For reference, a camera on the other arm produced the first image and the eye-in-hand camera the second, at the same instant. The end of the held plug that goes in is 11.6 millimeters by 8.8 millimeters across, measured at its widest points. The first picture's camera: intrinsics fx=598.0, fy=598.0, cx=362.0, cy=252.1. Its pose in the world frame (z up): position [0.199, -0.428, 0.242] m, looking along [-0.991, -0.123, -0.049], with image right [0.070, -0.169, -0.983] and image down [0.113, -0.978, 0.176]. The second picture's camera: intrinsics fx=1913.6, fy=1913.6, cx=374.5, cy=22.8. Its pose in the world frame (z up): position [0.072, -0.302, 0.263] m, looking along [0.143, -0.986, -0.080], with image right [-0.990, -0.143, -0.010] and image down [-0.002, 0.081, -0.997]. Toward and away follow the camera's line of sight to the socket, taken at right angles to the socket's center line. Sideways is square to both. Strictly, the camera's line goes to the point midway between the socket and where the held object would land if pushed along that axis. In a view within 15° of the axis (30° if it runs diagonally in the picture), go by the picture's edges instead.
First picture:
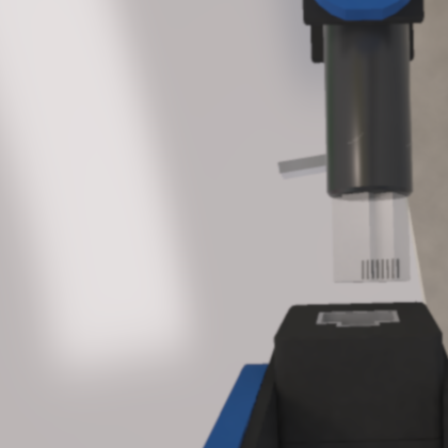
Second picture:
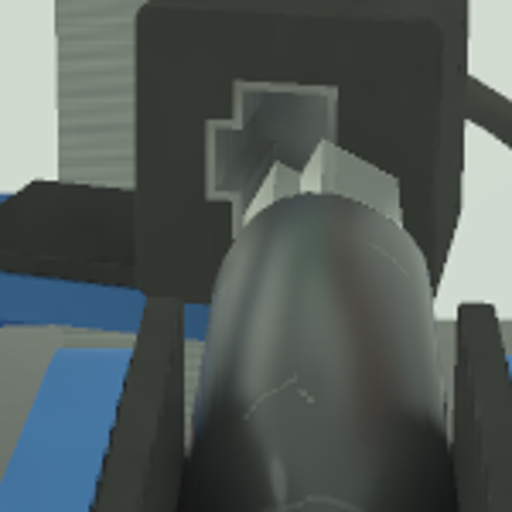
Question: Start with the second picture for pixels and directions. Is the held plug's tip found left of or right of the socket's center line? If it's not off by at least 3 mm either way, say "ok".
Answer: Right
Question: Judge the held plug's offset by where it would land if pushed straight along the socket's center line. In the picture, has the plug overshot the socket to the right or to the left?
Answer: It has overshot to the right.
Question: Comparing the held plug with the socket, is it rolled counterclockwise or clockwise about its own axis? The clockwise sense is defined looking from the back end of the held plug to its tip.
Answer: Clockwise
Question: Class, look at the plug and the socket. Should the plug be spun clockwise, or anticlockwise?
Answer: anticlockwise
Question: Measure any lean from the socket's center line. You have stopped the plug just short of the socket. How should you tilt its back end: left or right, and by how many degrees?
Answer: Left, 8°
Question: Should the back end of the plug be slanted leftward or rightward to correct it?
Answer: It should be slanted leftward.
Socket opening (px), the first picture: (357, 317)
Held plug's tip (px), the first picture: (372, 282)
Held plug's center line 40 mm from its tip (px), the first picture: (366, 54)
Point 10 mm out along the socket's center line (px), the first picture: (356, 257)
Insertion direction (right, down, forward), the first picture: [0.02, 0.99, 0.11]
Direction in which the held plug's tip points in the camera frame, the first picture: [0.02, 1.00, -0.05]
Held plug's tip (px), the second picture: (323, 219)
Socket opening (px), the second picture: (284, 164)
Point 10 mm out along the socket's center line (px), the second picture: (259, 203)
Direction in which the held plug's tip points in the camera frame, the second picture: [-0.02, -0.24, 0.97]
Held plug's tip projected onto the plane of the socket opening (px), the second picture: (333, 198)
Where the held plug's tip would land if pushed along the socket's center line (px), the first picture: (372, 311)
